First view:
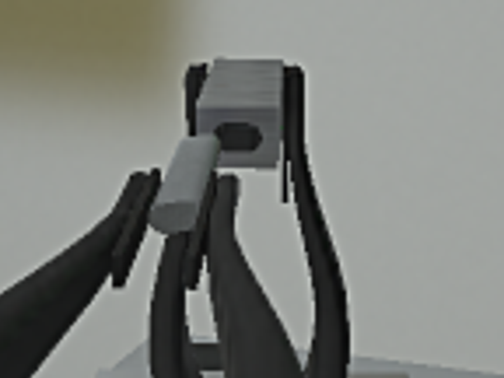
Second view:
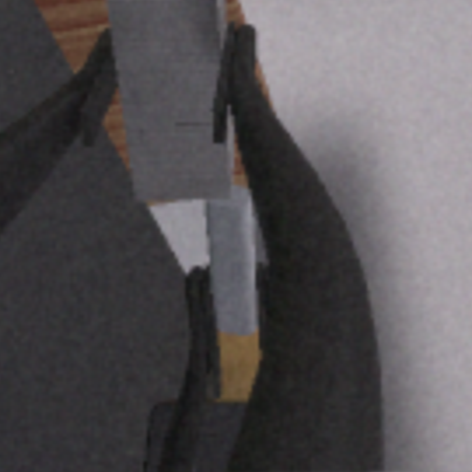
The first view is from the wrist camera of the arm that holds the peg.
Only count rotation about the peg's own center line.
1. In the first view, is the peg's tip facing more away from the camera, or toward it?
Away

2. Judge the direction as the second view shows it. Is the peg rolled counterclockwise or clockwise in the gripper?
Clockwise

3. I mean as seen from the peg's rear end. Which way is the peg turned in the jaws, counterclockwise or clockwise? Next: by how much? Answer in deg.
Counterclockwise, 10 degrees
